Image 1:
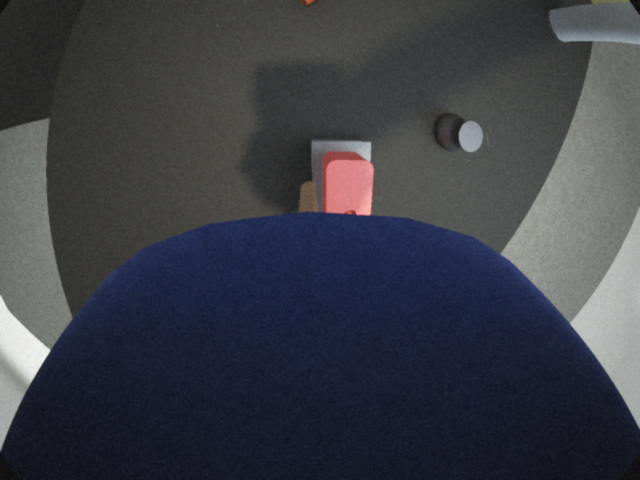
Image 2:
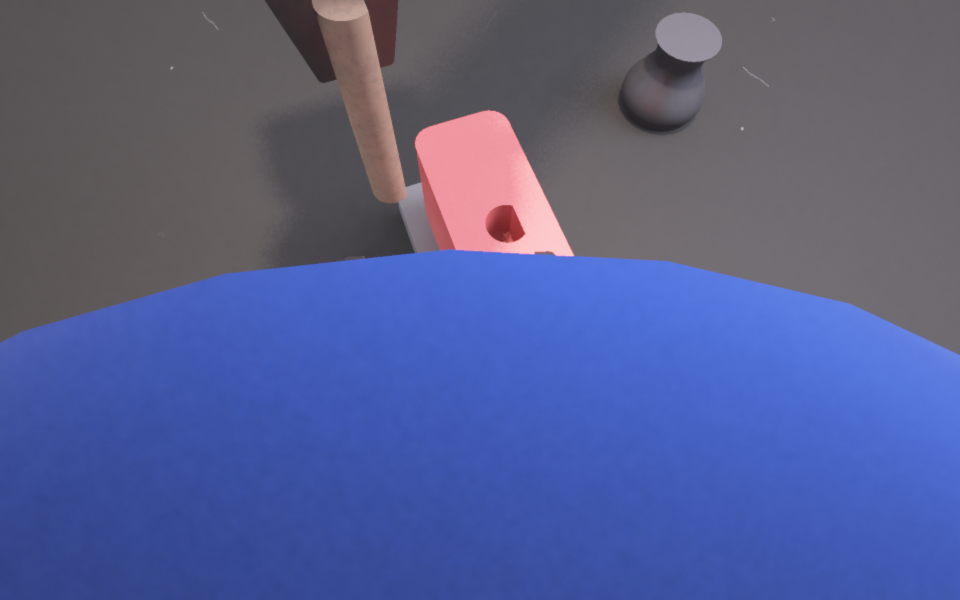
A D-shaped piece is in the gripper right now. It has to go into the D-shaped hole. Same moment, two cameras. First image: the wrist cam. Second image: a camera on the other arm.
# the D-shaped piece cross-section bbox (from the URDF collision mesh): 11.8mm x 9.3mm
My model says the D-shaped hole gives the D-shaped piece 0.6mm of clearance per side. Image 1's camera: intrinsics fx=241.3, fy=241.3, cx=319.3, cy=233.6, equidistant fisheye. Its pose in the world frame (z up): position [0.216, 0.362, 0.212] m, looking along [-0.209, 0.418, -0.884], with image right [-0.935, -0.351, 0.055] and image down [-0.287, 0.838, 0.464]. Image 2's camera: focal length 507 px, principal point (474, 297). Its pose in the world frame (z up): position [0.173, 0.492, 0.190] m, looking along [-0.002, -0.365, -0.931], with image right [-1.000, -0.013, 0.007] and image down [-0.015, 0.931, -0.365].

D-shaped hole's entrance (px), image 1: (350, 218)
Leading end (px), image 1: (309, 190)
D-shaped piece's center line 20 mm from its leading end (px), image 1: (309, 200)
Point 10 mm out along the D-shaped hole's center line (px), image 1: (352, 224)
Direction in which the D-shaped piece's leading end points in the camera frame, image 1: [-0.06, -0.46, 0.88]
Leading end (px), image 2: (391, 186)
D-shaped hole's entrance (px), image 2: (506, 223)
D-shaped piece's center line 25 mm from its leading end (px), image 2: (377, 130)
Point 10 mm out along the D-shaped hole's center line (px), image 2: (509, 205)
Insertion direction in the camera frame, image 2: [-0.01, 0.36, 0.93]
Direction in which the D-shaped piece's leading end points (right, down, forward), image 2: [-0.01, 0.36, 0.93]
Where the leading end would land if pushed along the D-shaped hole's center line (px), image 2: (393, 191)
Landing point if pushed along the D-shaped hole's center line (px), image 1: (309, 189)

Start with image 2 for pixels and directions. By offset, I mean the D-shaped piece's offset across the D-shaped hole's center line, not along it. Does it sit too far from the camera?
Yes.

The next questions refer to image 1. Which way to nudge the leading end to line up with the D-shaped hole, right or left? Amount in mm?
21.8 mm right

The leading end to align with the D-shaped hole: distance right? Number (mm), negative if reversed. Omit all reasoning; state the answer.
21.8
